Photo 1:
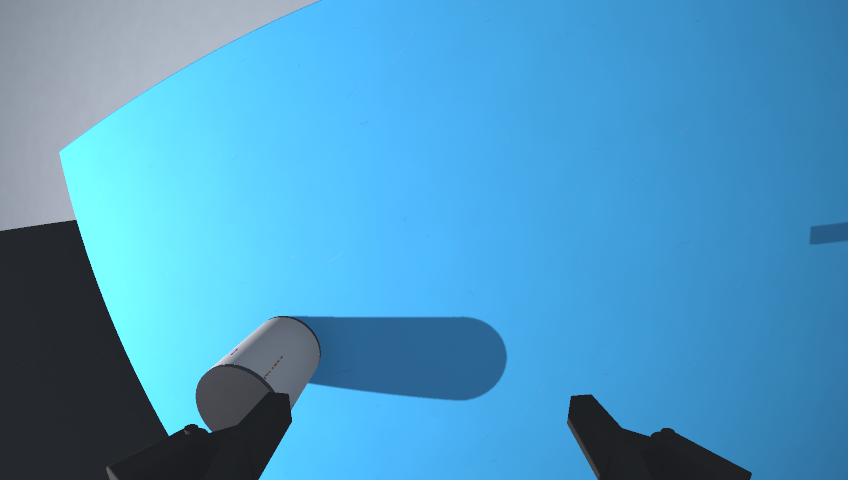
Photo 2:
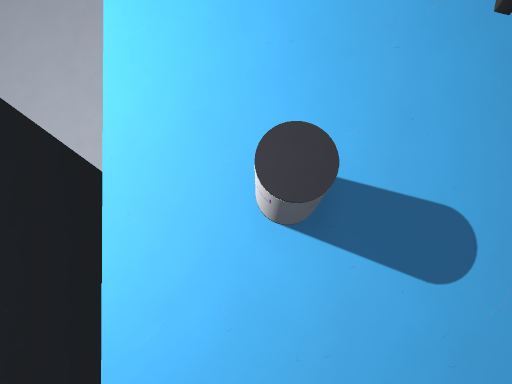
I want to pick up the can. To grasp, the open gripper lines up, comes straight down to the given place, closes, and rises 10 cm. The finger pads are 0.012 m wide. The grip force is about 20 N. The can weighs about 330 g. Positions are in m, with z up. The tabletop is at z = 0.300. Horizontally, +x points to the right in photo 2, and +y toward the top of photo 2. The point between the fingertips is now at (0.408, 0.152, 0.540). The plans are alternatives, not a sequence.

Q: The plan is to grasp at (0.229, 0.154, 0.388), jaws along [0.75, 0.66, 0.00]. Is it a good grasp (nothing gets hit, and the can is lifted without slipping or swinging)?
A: No.

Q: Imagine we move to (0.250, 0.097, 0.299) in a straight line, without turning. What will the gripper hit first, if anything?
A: The can

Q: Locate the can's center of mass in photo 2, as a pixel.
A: (290, 180)

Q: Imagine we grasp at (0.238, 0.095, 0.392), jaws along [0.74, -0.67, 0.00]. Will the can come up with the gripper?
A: No

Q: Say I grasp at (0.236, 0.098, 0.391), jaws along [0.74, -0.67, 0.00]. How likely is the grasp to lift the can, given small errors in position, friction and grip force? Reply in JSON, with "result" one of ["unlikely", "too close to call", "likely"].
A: {"result": "unlikely"}

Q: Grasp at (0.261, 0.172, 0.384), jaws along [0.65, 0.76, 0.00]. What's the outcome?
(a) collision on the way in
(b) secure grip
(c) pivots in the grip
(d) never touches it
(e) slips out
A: a

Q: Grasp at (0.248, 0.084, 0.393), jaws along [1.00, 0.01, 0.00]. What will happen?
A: It slips out as the fingers close.

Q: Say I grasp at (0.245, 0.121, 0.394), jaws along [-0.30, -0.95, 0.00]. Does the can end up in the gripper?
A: Yes.

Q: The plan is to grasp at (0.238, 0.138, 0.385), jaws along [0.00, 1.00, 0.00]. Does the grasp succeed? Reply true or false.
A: false

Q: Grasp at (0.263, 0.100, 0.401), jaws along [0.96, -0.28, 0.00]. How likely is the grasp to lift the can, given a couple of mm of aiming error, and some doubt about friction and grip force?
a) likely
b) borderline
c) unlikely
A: b

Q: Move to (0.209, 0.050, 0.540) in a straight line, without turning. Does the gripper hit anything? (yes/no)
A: no
